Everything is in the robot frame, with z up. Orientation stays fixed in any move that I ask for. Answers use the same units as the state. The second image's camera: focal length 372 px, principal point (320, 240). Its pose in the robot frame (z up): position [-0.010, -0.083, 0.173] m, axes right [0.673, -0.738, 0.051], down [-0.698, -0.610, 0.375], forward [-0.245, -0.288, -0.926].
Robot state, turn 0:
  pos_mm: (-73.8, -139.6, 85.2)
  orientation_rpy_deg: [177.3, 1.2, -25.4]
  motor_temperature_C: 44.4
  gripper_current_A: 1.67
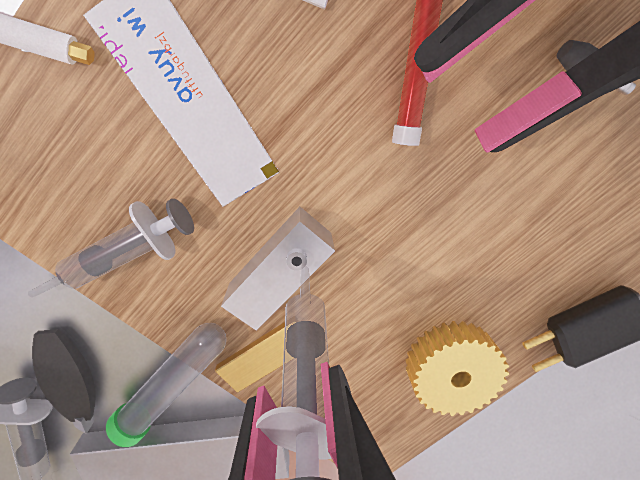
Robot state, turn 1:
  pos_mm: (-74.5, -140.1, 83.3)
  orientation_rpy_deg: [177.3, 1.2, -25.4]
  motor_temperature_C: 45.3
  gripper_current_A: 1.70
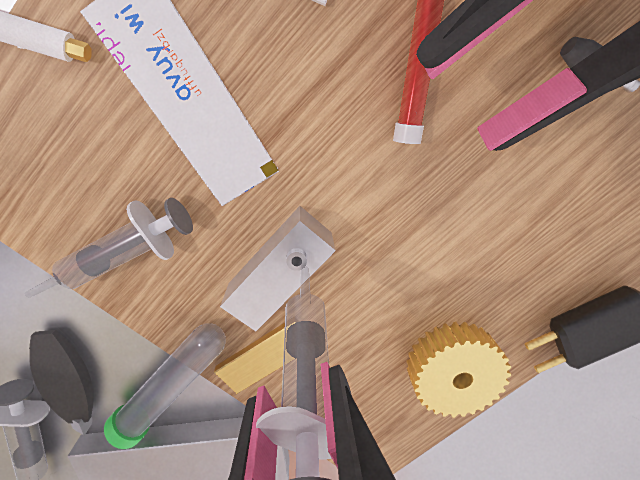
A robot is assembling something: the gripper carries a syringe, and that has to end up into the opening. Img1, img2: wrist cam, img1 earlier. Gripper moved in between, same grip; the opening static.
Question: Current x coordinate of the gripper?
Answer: -74.5 mm
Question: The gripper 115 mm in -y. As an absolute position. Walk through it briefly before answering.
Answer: Now at (-74.5, -140.1, 83.3)
Move by (0.0, -115.0, 0.0)
x: -74.5 + 0.0 = -74.5
y: -140.1 - 115.0 = -255.1
z: 83.3 + 0.0 = 83.3
Answer: (-74.5, -255.1, 83.3)
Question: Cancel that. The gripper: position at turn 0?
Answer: (-73.8, -139.6, 85.2)
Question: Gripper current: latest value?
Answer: 1.70 A
